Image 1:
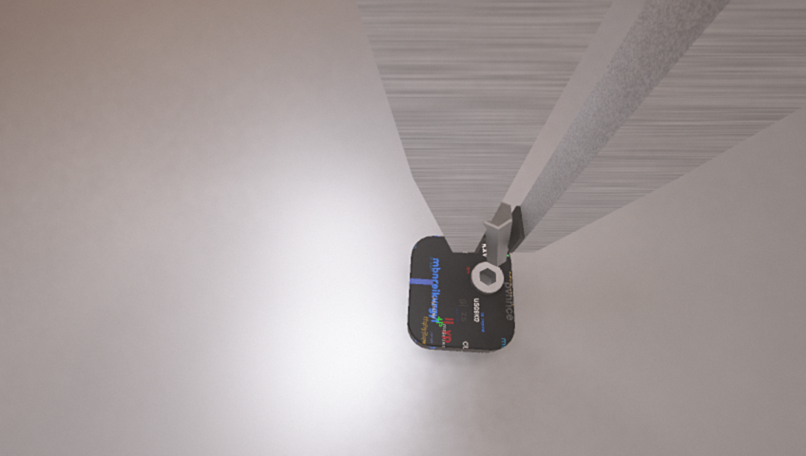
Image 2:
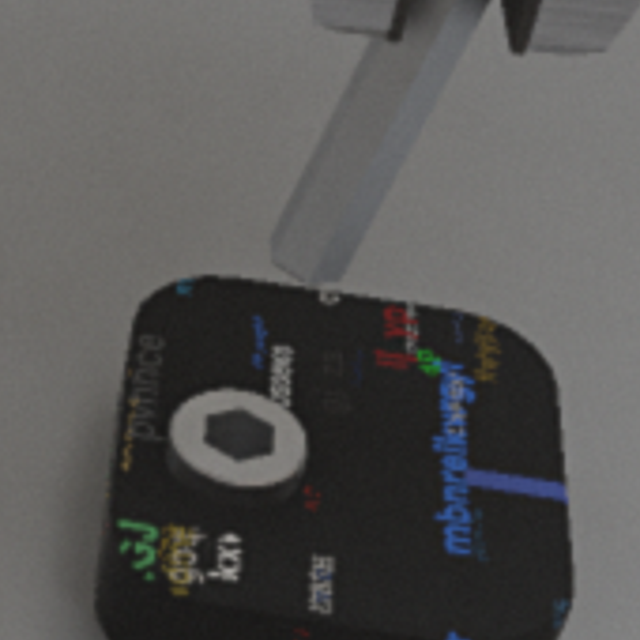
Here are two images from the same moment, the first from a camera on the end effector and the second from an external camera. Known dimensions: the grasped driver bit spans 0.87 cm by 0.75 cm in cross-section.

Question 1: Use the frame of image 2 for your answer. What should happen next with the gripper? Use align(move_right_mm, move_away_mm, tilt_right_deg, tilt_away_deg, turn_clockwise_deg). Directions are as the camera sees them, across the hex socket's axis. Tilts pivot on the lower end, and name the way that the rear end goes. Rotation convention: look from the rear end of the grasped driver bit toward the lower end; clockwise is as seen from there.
align(-2.2, 0.6, -12, -10, 4)
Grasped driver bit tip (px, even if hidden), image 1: (496, 256)
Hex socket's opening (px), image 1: (487, 276)
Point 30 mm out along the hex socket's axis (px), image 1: (503, 256)
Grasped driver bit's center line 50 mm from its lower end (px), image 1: (496, 223)
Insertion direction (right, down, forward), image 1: [0.00, 0.40, 0.92]
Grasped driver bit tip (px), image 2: (302, 264)
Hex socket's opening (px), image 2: (239, 434)
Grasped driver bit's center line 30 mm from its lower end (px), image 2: (428, 21)
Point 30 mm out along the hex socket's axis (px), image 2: (288, 230)
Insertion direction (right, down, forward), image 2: [-0.02, 0.74, 0.68]
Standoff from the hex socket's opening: 26.6 mm
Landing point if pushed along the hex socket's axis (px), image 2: (258, 443)
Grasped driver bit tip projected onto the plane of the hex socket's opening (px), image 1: (483, 274)

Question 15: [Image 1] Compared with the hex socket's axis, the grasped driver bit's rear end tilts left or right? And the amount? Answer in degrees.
Left, 13°

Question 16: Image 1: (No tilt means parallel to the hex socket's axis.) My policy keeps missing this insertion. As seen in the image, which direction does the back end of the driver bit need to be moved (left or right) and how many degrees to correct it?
Right, 13 degrees
